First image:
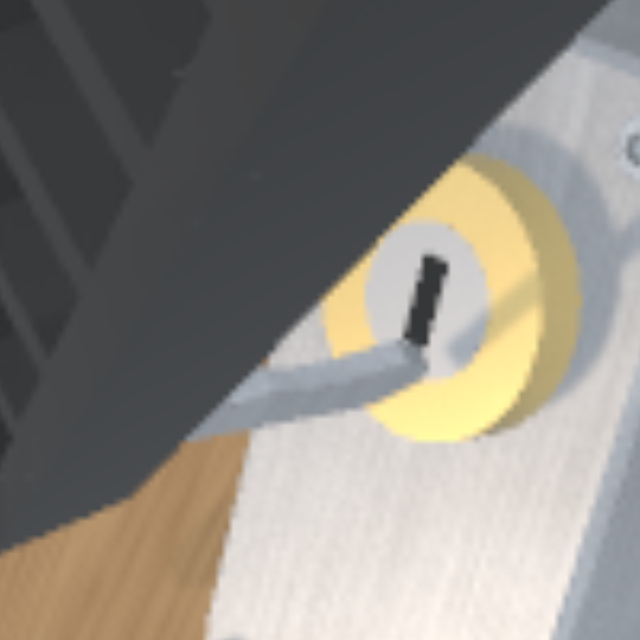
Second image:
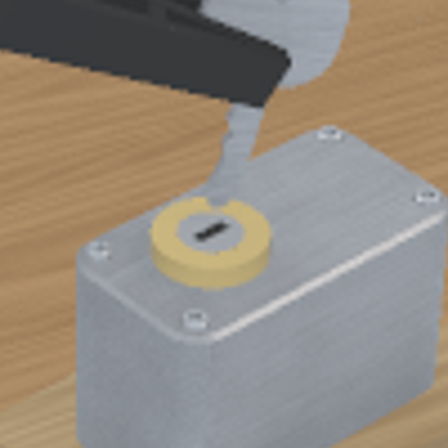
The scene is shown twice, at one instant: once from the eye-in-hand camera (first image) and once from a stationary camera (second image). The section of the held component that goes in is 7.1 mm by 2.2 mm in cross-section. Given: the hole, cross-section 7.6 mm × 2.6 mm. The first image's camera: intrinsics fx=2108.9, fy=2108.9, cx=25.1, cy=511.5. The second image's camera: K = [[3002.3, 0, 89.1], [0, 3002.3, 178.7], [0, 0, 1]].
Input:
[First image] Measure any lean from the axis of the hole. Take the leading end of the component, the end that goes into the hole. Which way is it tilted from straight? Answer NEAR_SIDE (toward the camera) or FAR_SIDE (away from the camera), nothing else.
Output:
NEAR_SIDE

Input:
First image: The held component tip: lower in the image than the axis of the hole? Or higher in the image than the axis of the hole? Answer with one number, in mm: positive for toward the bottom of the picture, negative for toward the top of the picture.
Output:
+4.9

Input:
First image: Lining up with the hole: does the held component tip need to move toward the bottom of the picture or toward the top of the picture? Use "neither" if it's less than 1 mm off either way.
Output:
up

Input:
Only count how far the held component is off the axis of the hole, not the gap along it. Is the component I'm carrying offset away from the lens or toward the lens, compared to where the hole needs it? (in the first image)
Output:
It's offset toward the lens.

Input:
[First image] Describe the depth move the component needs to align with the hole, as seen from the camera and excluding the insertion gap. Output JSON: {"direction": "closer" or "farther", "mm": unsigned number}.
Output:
{"direction": "farther", "mm": 1.0}

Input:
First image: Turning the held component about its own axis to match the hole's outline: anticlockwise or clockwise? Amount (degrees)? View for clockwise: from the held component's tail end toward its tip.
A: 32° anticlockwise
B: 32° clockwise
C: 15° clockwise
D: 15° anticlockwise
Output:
A

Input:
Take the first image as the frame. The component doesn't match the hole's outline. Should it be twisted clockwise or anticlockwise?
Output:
anticlockwise
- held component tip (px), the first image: (418, 364)
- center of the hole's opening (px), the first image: (425, 301)
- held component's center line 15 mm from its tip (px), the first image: (258, 394)
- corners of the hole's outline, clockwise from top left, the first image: (425, 251), (449, 263), (426, 350), (402, 337)
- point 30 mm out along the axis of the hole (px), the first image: (146, 340)
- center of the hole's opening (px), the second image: (210, 232)
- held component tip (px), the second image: (214, 203)
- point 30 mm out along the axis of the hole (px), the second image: (215, 103)
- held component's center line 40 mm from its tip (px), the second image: (265, 40)
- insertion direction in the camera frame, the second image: [0.00, 0.81, 0.58]
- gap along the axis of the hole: 3.1 mm
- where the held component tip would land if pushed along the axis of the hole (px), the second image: (214, 216)
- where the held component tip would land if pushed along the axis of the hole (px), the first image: (444, 360)

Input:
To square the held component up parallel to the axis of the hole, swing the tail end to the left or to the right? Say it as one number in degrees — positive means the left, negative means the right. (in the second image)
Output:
+12

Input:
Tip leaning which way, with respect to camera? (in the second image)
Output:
Away from the camera.

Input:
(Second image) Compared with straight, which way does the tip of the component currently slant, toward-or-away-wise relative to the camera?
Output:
Away from the camera
